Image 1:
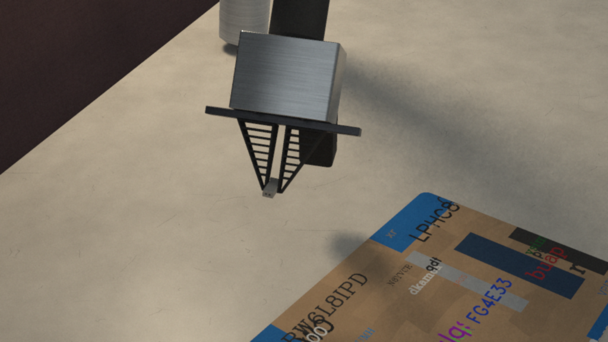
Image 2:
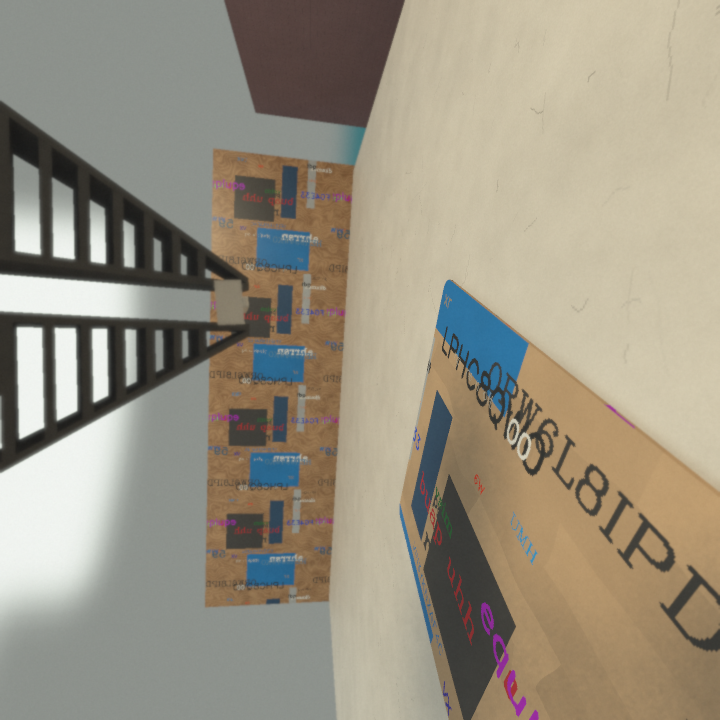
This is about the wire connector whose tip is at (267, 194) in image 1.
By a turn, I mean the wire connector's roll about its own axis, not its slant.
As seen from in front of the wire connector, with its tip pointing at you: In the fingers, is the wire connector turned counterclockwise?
No

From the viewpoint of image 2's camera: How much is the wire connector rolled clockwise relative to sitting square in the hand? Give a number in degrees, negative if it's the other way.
-4

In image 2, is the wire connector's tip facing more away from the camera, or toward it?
Away
